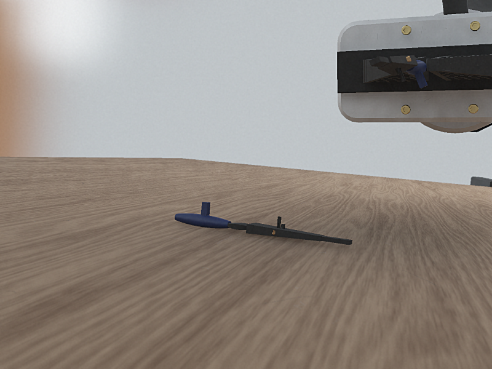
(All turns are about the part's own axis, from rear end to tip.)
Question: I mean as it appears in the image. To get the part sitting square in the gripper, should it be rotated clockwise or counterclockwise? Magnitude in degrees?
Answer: clockwise, 23°
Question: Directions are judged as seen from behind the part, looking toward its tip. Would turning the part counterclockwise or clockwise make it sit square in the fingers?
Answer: counterclockwise
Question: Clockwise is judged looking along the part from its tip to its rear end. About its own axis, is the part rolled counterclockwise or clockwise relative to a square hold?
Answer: counterclockwise
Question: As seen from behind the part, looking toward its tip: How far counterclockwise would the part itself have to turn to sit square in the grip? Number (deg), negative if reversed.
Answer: 23
